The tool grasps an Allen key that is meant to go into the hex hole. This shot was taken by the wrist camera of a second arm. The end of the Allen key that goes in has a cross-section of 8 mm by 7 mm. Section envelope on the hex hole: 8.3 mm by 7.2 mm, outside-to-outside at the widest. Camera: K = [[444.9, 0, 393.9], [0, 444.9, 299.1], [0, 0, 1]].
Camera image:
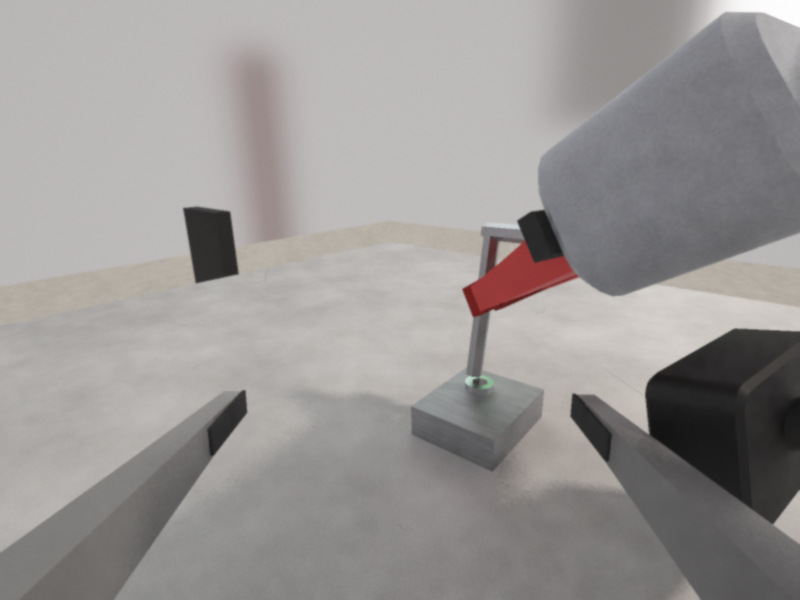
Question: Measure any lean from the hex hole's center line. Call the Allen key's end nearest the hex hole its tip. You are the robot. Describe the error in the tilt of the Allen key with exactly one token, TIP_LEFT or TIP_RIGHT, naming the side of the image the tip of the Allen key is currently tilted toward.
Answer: TIP_LEFT
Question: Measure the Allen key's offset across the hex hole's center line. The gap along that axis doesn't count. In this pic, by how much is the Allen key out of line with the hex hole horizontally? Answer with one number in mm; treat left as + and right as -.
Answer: +3 mm
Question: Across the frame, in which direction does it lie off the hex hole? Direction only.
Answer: left
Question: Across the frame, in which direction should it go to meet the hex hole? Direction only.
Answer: right
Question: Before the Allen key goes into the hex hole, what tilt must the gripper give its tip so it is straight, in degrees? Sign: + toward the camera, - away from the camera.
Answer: -10°
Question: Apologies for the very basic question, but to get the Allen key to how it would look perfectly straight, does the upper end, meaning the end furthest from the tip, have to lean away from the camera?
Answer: No
